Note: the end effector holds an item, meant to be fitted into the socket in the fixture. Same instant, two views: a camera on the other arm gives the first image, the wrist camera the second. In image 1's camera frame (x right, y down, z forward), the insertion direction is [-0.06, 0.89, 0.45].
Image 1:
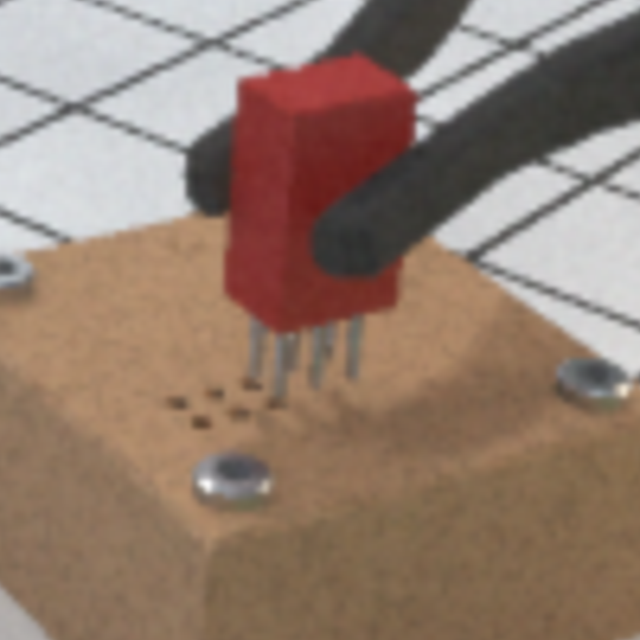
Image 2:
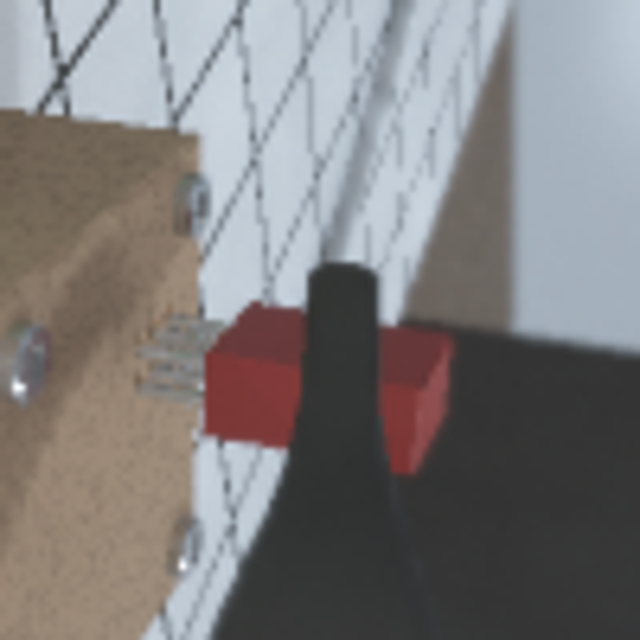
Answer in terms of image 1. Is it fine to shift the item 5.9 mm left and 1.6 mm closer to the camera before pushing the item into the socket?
Yes. It's already straight, so go ahead.
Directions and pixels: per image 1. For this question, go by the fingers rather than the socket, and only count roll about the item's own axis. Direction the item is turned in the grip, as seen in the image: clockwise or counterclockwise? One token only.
clockwise
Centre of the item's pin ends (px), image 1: [303, 375]
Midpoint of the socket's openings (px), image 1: [227, 403]
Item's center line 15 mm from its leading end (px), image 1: [317, 208]
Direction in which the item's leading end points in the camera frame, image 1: [-0.04, 0.90, 0.43]
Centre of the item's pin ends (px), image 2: [155, 353]
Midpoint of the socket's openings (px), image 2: [154, 346]
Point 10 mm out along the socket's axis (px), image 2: [256, 362]
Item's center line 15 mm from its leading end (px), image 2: [315, 381]
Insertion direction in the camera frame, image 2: [-0.97, -0.11, 0.19]
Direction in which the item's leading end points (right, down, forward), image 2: [-0.97, -0.14, 0.18]
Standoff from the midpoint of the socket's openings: 2.3 mm
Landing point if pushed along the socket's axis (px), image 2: [130, 349]
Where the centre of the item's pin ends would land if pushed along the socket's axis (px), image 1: [301, 400]
